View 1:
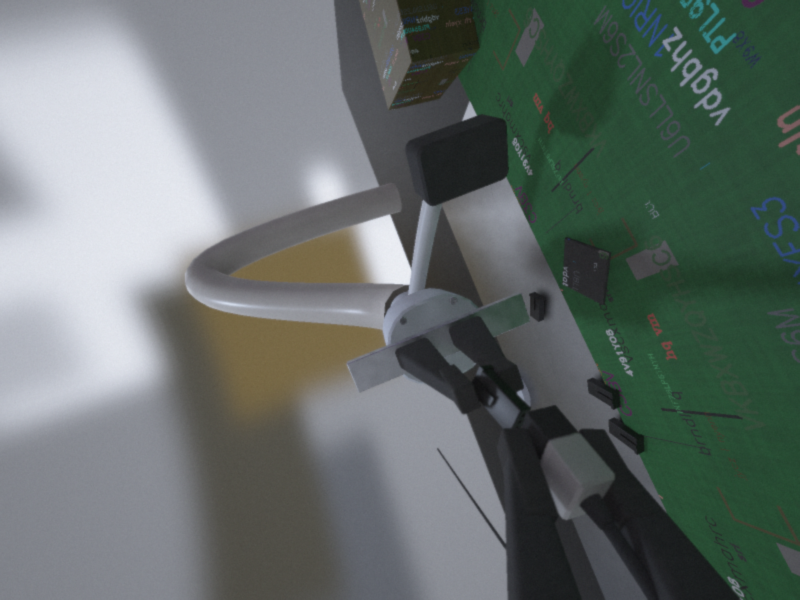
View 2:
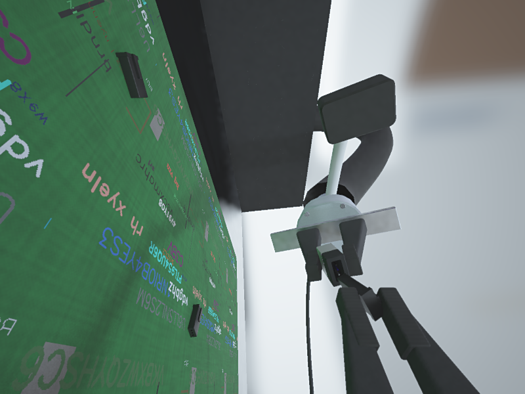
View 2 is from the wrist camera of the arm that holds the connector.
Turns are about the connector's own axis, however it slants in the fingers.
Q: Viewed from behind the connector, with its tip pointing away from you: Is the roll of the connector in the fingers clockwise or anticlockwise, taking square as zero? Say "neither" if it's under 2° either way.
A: Anticlockwise
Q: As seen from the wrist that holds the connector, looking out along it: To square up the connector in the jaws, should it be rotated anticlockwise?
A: No
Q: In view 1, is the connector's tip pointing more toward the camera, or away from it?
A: Toward
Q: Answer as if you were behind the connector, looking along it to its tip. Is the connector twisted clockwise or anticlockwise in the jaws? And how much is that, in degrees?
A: 30° anticlockwise
